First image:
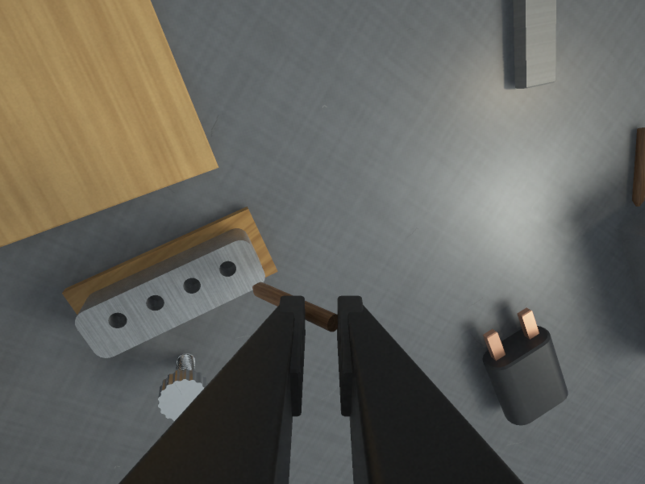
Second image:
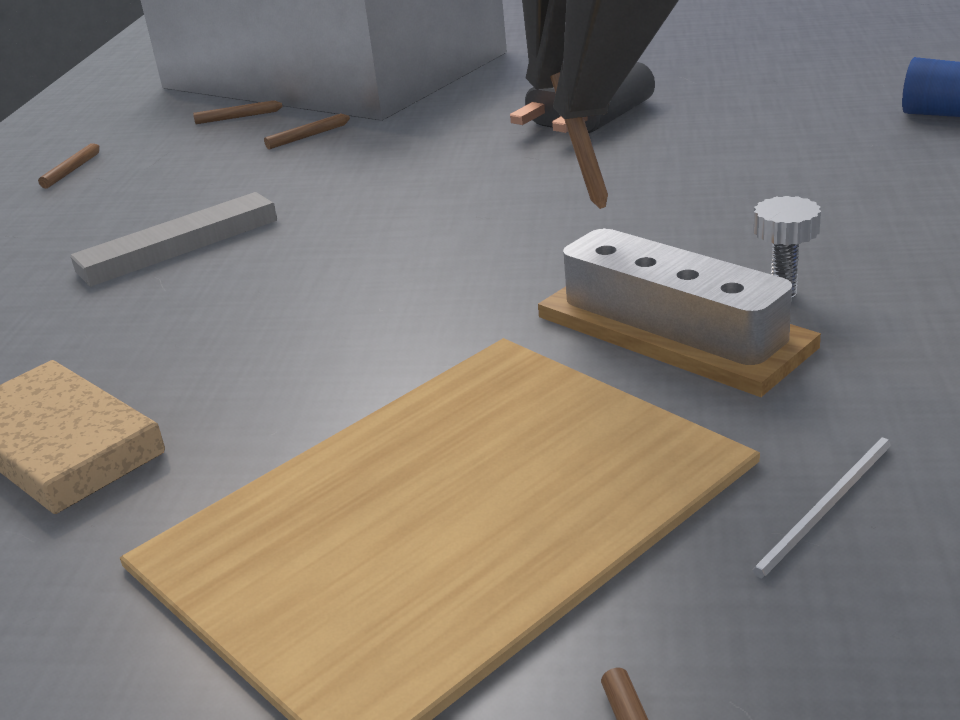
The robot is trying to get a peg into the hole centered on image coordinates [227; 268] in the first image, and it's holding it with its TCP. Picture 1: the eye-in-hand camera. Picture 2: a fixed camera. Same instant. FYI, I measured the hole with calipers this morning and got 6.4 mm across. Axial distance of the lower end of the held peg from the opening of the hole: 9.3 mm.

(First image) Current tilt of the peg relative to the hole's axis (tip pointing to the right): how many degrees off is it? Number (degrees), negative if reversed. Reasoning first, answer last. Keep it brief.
Tip at [254, 287]
30 mm back along its center line: [307, 311]
If it were straight, that would be at [266, 325]
The difference has a component of 44.7 px to the right
At about 3.22 px/mm, that's 44.7 / 3.22 = 13.9 mm
Its rear end leans asin(13.9 / 30) = 28° that way, so its tip points to the left
So: -28
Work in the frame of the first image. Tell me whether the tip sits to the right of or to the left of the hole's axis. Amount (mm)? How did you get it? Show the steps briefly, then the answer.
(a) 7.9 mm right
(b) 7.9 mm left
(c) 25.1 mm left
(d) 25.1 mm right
Tip at [254, 287], hole at [227, 268]
Gap along the axis ≈ 9.3 mm
Pushed straight in, it lands at [251, 277]
Its miss has a component of 21.0 px to the right
Scale that way ≈ 2.65 px/mm
Offset = 21.0 / 2.65 = 7.9 mm
So: a
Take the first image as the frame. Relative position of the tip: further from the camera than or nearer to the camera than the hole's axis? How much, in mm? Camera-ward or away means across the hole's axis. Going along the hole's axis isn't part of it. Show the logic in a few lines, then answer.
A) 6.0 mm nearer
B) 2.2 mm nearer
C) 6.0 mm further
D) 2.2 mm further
The first image: tip at [254, 287], hole at [227, 268]
The second image: tip at [602, 208], hole at [605, 250]
Let g be the gap along the axis, d the offset away from the first image's camera, and s the offset to the right in the first image
s ≈ 7.9 mm
In the first image it looks 8.4 mm out along the axis: 0.36 g + 0.93 d - 0.06 s = 8.4
In the second image it looks 12.7 mm out along the axis: 0.9 g + 0.28 d + 0.35 s = 12.7
Solving: g = 9.2 mm, d = 6.0 mm
So: C
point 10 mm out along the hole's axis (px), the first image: [229, 278]
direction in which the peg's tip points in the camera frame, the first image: [-0.68, -0.17, 0.71]
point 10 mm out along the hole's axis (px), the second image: [604, 219]
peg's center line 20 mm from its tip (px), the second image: [582, 144]
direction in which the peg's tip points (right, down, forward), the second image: [0.32, 0.94, 0.11]
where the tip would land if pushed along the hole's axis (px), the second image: [604, 235]
